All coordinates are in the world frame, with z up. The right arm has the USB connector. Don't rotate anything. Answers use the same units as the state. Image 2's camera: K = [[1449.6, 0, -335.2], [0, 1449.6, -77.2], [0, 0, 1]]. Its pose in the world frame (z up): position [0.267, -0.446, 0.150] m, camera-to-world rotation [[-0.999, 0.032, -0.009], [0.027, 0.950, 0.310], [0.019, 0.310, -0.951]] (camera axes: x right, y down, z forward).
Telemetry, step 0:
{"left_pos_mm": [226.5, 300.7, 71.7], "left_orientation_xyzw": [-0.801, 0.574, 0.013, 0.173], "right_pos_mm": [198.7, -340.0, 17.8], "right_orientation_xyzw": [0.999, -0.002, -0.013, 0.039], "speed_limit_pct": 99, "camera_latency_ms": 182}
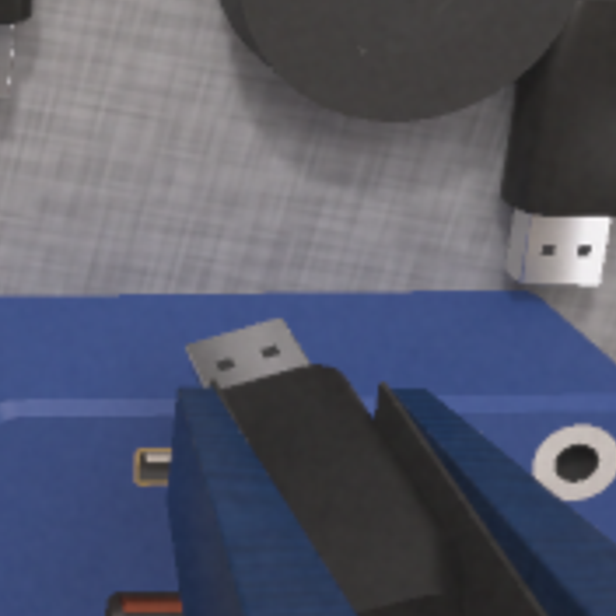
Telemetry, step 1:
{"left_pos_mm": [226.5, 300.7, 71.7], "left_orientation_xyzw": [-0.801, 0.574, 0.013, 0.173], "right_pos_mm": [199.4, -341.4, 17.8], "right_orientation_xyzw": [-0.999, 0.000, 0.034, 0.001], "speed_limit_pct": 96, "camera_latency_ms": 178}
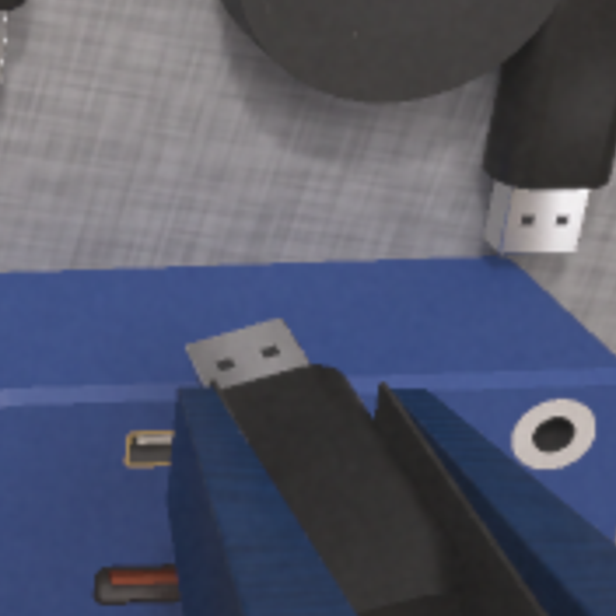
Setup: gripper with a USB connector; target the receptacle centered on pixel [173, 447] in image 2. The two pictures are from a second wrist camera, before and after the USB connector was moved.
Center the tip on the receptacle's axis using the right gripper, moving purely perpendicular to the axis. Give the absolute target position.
[198.7, -313.2, 17.8]
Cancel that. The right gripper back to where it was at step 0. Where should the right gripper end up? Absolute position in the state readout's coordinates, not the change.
[198.7, -340.0, 17.8]
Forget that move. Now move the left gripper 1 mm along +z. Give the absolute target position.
[226.5, 300.7, 72.7]
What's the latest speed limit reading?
96%
